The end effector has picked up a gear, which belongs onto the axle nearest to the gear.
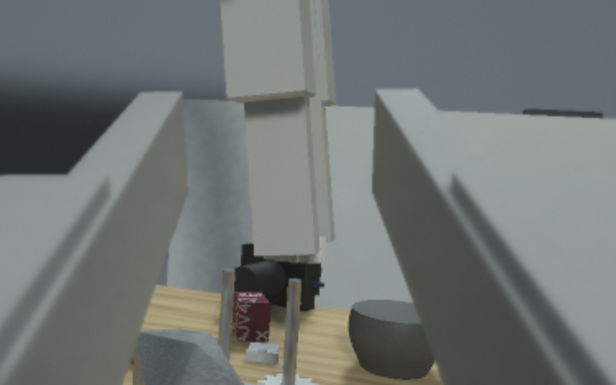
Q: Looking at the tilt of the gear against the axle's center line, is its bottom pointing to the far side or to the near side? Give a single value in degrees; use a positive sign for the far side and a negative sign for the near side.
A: -5
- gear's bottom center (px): [293, 259]
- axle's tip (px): [295, 280]
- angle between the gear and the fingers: 8°
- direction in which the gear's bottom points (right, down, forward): [-0.07, 0.99, -0.09]
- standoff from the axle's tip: 7.7 mm
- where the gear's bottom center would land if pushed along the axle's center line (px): [291, 279]
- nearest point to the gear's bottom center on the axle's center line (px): [296, 260]
